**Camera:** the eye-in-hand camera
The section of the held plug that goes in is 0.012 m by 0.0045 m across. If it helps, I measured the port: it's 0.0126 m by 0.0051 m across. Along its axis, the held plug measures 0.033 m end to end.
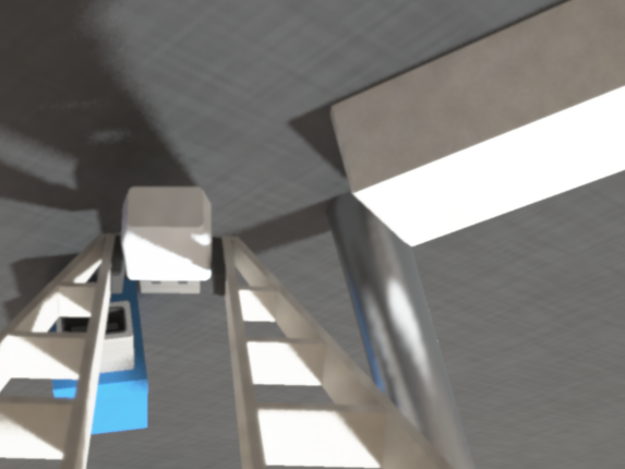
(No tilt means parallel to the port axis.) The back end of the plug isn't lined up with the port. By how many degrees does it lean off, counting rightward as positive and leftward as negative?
-3°

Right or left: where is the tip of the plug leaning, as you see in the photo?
right

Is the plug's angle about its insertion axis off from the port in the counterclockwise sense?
No.

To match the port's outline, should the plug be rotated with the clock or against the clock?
against

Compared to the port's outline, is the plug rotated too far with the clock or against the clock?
with

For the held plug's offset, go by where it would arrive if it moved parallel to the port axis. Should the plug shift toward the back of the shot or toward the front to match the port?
Toward the front

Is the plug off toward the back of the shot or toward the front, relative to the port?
Toward the back

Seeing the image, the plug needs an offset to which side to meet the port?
The left

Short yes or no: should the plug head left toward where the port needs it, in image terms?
Yes
